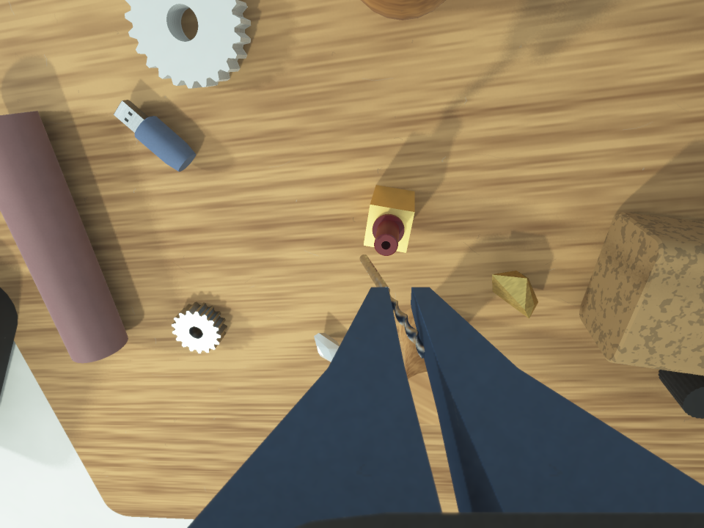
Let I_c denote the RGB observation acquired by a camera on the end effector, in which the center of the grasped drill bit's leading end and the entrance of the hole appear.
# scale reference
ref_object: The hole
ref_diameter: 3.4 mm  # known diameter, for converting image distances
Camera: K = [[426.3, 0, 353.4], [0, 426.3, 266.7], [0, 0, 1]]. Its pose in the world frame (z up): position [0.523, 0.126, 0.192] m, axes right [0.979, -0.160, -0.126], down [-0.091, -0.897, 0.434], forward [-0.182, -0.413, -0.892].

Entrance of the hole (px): [385, 245]
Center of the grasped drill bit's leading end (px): [363, 258]
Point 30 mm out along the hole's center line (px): [380, 283]
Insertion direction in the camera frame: [0.13, -0.43, 0.89]
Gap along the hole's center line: 7.3 mm
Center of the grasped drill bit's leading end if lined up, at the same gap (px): [384, 253]
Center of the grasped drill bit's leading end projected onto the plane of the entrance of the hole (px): [365, 249]
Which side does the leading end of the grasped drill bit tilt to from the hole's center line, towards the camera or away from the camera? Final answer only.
Away
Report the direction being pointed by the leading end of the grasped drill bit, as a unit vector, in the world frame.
[-0.36, 0.05, -0.93]
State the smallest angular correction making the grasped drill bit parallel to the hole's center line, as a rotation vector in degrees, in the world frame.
[-3, -21, 0]
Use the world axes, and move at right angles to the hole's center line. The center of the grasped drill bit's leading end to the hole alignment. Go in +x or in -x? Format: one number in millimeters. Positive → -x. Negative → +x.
-7.8
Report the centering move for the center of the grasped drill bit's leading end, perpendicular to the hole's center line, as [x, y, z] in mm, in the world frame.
[7.8, 1.0, 0.0]
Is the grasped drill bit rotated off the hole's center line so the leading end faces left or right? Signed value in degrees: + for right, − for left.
-21
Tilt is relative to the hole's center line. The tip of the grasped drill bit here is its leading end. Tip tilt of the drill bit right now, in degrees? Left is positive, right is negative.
+21°
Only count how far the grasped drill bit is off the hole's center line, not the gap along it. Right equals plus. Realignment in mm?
7.1 mm
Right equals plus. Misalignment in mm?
-7.1 mm
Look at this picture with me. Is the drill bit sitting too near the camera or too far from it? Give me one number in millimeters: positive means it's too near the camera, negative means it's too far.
-3.5 mm
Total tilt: 21 deg
